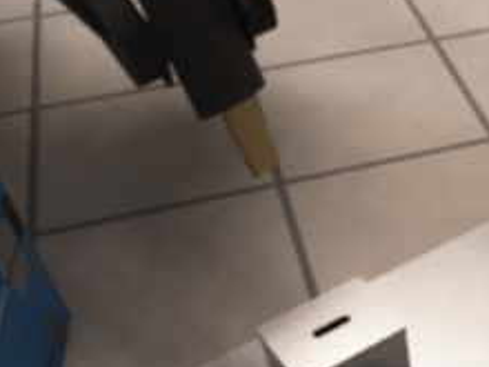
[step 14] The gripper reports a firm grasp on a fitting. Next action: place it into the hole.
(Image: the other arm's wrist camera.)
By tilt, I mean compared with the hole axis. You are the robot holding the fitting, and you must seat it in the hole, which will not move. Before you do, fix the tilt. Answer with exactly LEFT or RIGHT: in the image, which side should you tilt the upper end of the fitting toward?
RIGHT

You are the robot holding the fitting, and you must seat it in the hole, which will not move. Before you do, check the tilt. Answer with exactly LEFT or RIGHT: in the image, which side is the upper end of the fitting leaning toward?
LEFT

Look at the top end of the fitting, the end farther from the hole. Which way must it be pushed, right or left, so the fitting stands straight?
Right

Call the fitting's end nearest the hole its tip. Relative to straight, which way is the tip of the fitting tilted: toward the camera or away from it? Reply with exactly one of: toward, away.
toward

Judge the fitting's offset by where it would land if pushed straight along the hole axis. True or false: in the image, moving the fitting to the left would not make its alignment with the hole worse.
False

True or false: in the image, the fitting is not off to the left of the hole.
False

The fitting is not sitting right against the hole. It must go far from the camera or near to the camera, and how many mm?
Near to the camera, by 20.8 mm.
